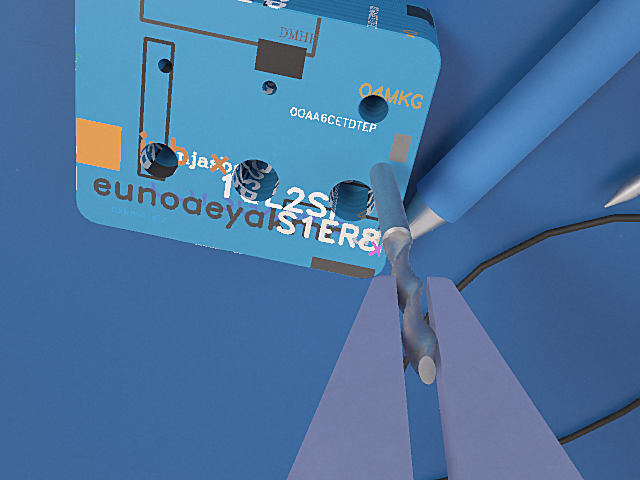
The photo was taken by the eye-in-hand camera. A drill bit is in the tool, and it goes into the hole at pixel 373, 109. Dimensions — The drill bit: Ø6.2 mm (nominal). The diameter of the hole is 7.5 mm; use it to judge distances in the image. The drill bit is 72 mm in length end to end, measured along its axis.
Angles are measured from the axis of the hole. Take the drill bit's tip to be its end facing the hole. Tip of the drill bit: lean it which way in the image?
Right
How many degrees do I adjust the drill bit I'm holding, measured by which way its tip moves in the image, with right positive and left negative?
7°
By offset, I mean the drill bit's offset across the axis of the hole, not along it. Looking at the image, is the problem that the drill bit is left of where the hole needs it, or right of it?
It's right of it.
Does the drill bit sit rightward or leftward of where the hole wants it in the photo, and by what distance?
Rightward, 3.1 mm
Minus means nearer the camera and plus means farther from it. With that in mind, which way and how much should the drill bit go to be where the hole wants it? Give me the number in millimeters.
-12.9 mm
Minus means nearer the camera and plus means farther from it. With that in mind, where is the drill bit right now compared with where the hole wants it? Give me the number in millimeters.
+12.9 mm
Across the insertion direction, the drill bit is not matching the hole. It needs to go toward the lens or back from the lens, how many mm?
Toward the lens, 12.9 mm.
